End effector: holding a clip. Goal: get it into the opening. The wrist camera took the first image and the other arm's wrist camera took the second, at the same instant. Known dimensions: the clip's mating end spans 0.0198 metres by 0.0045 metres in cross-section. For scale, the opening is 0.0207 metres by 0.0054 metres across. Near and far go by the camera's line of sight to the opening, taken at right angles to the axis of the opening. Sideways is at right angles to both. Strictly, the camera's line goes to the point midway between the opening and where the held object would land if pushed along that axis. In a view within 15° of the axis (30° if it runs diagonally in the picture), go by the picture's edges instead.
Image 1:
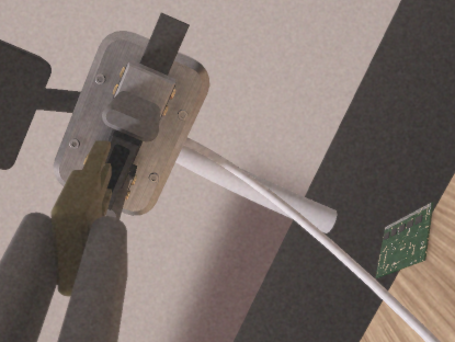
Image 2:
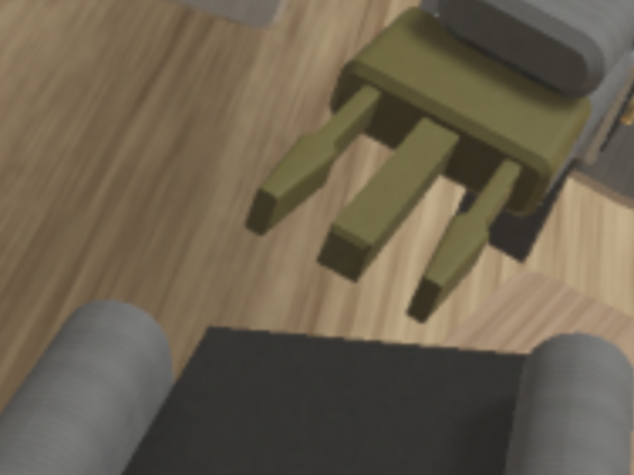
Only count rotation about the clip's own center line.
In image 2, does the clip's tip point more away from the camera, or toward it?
toward

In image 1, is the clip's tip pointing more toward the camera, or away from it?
away
